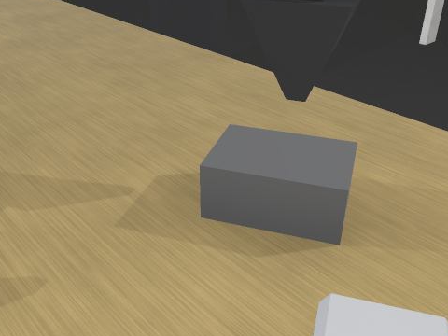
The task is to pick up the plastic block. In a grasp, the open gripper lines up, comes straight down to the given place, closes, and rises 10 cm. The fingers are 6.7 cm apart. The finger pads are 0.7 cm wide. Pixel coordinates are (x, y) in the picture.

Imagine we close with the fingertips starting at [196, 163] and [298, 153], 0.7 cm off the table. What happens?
It slips out as the fingers close.
